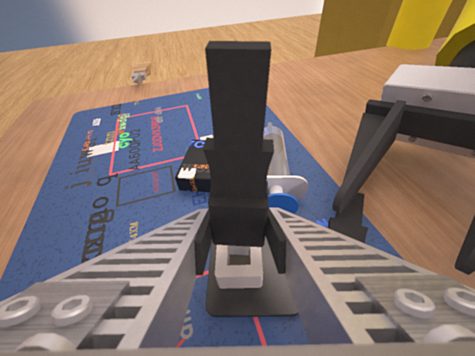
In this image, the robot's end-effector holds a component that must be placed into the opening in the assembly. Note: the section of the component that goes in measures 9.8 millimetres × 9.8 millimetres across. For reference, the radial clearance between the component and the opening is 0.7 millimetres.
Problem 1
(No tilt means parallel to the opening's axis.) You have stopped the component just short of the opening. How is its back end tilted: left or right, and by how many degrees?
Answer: Right, 3°
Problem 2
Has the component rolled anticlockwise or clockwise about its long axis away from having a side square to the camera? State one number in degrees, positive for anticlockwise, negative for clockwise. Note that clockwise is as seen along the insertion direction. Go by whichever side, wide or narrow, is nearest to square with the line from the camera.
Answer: -3
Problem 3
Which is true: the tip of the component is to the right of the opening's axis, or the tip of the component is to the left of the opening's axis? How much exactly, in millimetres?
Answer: Right, 0.6 mm
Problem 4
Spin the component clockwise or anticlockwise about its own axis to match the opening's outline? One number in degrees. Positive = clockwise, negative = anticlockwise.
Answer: -4
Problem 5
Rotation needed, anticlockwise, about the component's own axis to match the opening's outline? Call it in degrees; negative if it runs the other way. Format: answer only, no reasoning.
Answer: 4
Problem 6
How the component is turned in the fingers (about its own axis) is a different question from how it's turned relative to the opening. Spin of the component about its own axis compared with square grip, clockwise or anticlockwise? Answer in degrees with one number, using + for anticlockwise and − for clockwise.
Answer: -4
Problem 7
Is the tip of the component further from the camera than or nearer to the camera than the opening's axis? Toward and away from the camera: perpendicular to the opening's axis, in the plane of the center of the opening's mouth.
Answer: Further
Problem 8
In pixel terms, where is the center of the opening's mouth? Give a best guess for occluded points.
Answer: (238, 253)
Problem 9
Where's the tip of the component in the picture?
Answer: (239, 245)
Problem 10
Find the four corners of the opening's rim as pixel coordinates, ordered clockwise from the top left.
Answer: (227, 243), (249, 243), (250, 264), (227, 265)
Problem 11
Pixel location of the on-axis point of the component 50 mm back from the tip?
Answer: (239, 169)
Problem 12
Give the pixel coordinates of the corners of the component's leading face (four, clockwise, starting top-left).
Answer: (230, 236), (248, 237), (248, 255), (228, 254)
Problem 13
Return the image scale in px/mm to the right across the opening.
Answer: 2.0
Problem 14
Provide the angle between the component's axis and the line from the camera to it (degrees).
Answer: 28°
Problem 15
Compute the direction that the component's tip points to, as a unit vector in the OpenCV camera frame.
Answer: [0.00, 0.70, 0.72]
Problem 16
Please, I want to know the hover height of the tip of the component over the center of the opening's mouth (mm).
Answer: 3.6 mm
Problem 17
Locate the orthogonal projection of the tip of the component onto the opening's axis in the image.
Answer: (238, 250)
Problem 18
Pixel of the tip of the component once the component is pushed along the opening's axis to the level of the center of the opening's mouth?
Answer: (239, 249)
